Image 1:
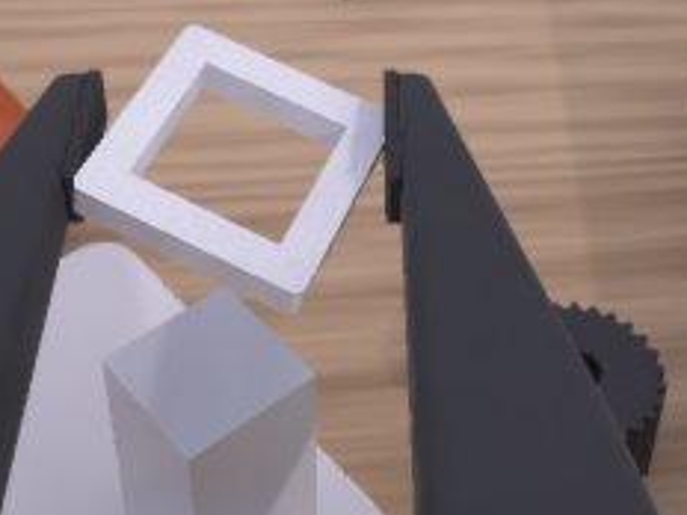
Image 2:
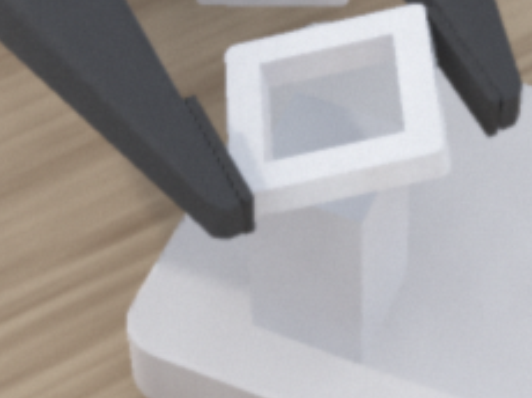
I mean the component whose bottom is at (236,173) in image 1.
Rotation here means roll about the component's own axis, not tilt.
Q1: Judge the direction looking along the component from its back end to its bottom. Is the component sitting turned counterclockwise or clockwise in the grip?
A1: Clockwise
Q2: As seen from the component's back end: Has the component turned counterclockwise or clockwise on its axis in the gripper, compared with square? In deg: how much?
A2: 23° clockwise
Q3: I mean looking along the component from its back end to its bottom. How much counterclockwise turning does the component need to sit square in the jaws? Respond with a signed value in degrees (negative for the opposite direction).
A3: 23
